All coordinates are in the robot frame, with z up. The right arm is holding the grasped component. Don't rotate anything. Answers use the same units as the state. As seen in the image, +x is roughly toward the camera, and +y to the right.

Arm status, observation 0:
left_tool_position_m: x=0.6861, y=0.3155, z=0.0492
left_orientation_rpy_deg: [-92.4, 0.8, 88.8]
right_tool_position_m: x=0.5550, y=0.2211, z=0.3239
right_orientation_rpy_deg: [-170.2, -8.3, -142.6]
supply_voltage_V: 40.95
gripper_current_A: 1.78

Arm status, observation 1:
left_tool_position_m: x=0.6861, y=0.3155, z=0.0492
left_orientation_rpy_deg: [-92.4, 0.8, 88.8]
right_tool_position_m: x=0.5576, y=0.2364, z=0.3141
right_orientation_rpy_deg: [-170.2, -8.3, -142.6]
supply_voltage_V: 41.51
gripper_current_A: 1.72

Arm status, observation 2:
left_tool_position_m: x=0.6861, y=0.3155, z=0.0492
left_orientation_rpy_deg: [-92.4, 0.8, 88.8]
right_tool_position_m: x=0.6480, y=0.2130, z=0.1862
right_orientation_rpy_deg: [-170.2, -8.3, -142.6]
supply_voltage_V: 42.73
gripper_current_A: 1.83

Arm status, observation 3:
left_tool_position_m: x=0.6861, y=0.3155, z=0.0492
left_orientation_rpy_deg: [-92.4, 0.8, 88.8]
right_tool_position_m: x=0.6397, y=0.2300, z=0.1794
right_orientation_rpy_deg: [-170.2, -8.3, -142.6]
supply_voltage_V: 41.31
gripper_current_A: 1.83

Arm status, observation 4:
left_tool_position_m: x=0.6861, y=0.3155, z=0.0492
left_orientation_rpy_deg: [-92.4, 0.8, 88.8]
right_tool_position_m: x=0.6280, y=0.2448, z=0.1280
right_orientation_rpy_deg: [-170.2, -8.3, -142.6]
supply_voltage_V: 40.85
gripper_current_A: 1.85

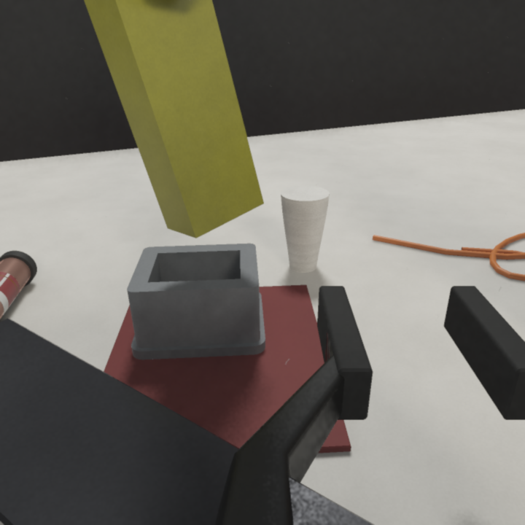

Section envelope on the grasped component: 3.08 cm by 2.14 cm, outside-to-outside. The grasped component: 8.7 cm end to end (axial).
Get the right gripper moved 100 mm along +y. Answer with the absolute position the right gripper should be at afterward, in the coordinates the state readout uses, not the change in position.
x=0.6280, y=0.3448, z=0.1280

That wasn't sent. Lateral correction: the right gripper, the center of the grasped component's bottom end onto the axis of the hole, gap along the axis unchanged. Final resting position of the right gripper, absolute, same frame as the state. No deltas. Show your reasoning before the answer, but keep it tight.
Now at x=0.6280, y=0.2448, z=0.1280
Move by x=-0.0039, y=-0.0093, z=0.0000
x: 0.6280 - 0.0039 = 0.6241
y: 0.2448 - 0.0093 = 0.2355
z: 0.1280 + 0.0000 = 0.1280
Answer: x=0.6241, y=0.2355, z=0.1280
